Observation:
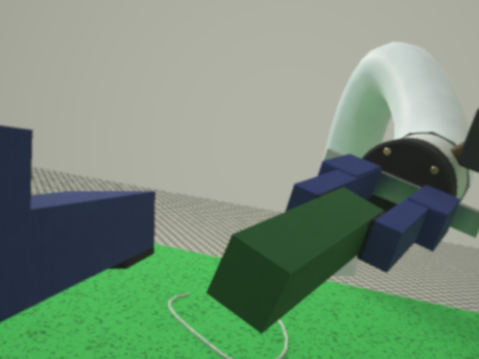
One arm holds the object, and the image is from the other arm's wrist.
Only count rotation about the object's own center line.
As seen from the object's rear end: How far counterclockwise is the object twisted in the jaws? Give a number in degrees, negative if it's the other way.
7

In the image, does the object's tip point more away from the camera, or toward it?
toward

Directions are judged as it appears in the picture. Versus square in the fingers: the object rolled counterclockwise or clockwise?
clockwise
